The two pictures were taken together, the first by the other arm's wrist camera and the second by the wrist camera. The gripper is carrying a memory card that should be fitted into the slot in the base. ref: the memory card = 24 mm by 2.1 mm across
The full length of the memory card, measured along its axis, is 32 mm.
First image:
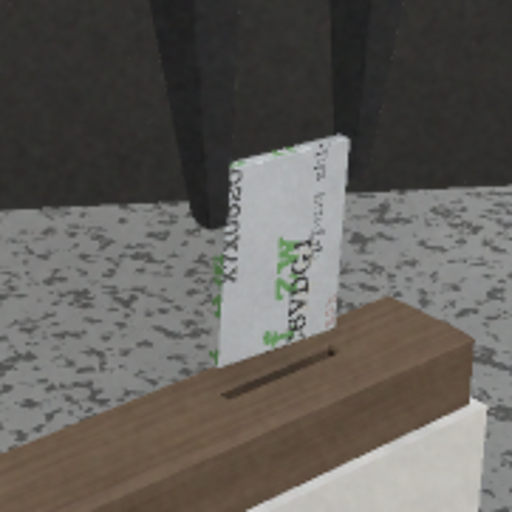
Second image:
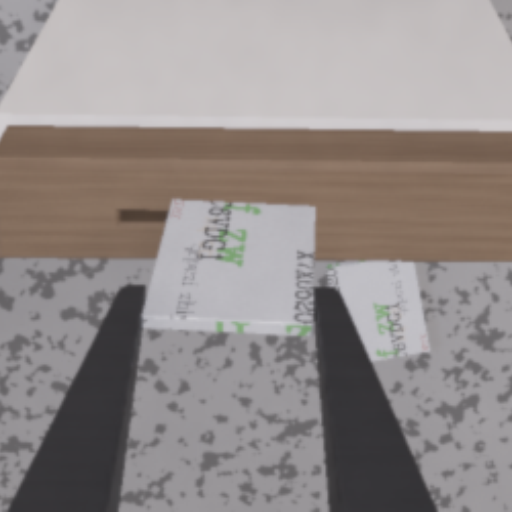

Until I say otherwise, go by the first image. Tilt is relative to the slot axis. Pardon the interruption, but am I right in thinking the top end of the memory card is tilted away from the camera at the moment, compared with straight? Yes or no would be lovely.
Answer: Yes
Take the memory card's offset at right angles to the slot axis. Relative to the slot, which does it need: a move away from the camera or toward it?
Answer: away
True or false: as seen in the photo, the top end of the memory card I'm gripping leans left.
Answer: False
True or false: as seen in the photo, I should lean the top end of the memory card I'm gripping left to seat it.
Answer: True
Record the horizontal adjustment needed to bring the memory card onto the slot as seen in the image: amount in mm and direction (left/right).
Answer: 1.3 mm right
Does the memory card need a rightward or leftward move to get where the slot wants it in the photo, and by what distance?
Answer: Rightward, 1.3 mm
